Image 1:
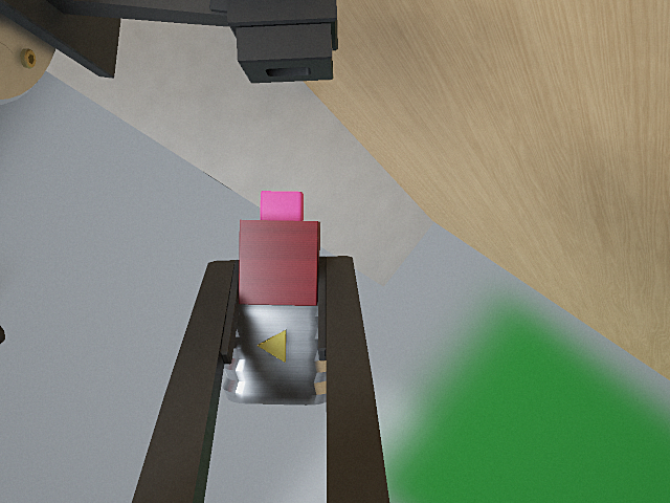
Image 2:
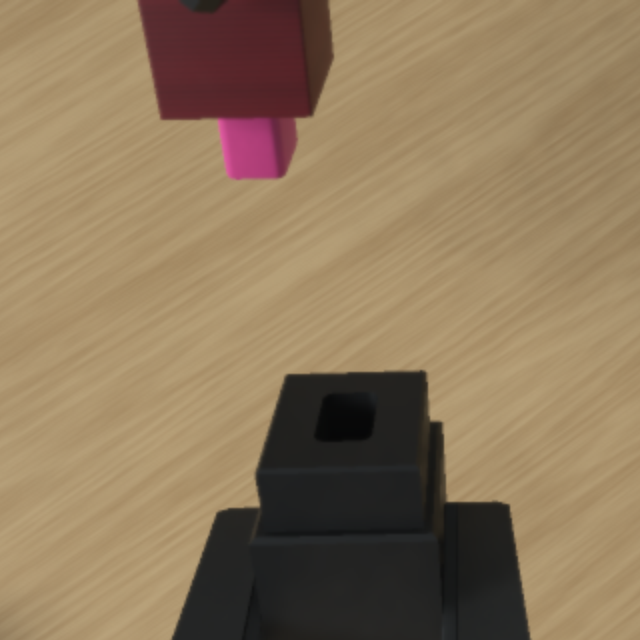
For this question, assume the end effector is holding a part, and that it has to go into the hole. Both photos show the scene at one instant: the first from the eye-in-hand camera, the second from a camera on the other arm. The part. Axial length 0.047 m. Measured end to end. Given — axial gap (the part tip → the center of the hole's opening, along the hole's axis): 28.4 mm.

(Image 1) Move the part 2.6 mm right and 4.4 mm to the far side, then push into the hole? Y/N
No. Tilt the part's tail end 3° right, pivoting on its tip. Then make that move, and guide it straight in.
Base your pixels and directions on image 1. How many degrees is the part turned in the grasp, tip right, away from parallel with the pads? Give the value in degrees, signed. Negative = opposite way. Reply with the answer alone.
3
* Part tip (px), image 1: x=282, y=191
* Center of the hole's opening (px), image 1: x=288, y=72
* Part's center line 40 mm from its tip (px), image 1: x=279, y=365
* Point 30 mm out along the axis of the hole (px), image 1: x=293, y=199
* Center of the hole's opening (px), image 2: x=346, y=416
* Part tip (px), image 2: x=263, y=160
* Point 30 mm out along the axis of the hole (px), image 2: x=315, y=134
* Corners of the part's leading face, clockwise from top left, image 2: x=244, y=143, x=297, y=142, x=284, y=178, x=227, y=179
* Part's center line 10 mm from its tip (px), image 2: x=247, y=45
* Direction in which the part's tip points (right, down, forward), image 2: [0.02, 0.79, 0.61]
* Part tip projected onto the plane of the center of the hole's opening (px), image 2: x=301, y=427
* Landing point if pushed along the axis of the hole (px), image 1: x=277, y=66
